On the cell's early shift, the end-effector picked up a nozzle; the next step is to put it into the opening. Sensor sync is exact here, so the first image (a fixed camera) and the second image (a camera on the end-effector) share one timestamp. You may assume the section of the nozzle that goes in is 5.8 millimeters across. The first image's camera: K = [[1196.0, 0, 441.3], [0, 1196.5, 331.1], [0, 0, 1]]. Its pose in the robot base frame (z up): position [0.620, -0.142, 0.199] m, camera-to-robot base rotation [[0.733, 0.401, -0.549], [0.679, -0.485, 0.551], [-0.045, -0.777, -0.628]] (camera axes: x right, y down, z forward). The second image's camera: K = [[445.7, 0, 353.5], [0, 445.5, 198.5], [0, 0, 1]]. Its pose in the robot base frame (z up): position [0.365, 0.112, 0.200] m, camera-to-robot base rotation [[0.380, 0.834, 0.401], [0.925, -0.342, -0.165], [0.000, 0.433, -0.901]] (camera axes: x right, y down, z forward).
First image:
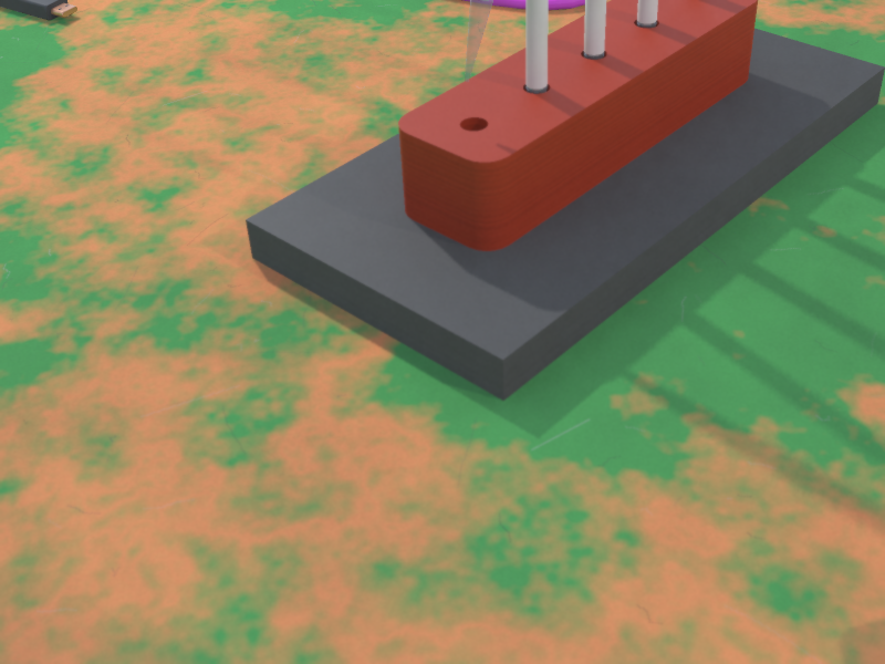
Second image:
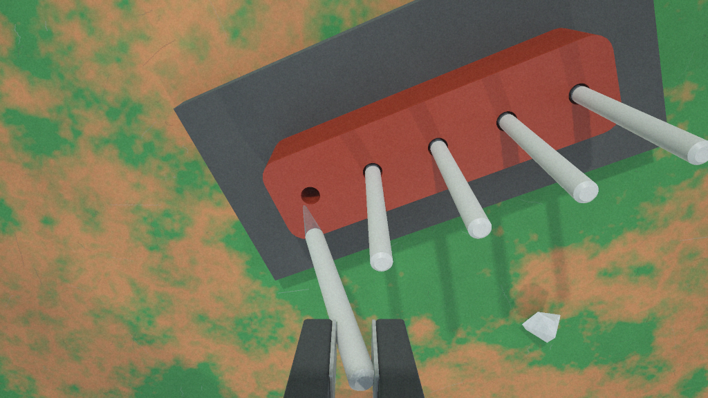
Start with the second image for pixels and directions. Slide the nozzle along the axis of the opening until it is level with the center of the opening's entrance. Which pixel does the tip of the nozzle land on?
(307, 192)
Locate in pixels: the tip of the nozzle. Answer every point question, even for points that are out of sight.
(304, 206)
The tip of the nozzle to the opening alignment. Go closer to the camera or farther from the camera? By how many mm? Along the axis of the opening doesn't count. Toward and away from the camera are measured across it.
1 mm farther
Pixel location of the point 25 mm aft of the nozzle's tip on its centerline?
(315, 239)
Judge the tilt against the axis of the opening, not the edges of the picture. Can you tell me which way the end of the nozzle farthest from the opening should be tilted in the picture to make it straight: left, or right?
Left
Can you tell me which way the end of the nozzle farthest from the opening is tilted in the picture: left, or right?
Right
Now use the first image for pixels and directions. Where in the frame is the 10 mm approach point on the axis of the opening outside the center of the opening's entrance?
(472, 90)
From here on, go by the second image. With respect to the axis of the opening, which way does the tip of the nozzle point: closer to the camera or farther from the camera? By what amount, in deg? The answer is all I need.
4 deg farther
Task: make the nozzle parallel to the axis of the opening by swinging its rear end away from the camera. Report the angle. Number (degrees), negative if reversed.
+4
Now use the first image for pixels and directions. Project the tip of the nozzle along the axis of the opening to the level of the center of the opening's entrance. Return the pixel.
(468, 122)
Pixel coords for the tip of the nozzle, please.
(466, 80)
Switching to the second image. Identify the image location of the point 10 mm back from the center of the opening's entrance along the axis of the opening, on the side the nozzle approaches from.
(308, 207)
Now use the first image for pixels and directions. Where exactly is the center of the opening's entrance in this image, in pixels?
(474, 124)
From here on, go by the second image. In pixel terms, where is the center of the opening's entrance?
(310, 195)
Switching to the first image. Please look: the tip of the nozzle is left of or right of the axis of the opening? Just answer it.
left
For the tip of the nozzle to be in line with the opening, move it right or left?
right
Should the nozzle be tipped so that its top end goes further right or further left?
left
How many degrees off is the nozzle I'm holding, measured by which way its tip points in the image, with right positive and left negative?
-12°
